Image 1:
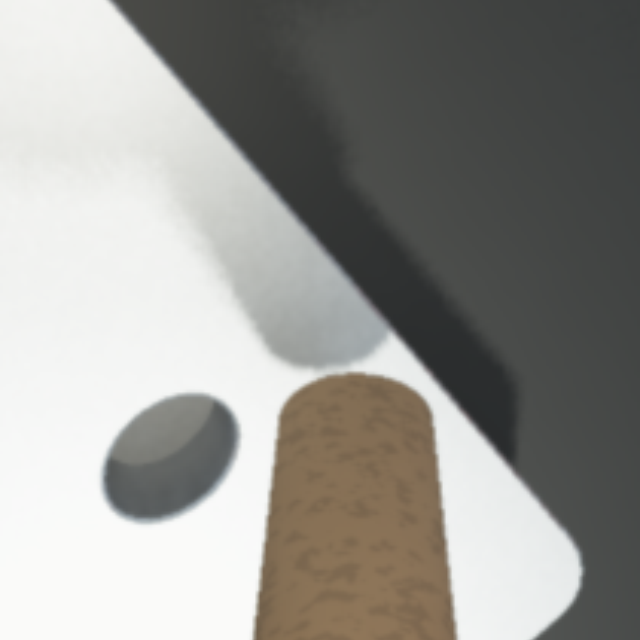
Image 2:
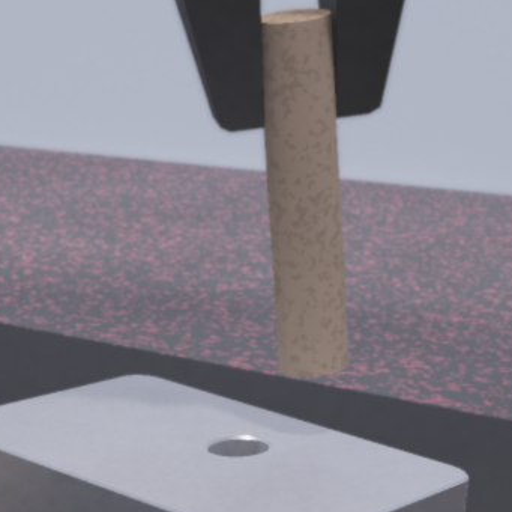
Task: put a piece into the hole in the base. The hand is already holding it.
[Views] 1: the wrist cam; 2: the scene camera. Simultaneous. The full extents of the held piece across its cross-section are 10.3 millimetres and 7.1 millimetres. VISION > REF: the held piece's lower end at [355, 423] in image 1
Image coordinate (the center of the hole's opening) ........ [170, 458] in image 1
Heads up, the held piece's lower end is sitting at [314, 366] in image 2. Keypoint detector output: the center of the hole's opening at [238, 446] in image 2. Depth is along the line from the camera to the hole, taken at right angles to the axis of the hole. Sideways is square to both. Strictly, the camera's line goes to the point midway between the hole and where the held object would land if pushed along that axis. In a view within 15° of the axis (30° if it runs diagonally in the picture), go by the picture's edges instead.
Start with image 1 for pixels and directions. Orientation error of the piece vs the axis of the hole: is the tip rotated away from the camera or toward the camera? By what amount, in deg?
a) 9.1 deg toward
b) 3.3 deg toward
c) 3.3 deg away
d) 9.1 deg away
b
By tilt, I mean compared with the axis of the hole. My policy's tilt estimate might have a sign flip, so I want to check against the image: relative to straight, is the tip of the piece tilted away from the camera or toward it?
The tip is tilted toward the camera.
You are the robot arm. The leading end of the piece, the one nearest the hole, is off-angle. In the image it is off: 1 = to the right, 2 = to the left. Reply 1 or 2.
1
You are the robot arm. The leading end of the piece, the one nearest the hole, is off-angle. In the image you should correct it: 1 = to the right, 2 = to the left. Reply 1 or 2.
2
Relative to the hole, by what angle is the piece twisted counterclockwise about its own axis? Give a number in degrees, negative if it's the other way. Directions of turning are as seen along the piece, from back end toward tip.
-39.5
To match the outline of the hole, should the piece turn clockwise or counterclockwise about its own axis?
counterclockwise
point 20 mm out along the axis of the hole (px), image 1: [194, 542]
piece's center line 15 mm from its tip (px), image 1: [355, 521]
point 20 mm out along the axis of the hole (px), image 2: [249, 310]
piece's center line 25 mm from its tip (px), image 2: [304, 205]
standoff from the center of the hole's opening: 10.8 mm
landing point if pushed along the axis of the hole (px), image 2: [308, 437]
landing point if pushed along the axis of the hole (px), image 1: [328, 388]
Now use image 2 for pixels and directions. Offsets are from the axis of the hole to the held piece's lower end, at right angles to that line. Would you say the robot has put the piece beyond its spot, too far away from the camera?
Yes
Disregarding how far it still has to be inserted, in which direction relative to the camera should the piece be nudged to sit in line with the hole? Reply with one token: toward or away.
toward
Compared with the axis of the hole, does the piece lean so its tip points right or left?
right
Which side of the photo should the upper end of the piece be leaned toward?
The right.
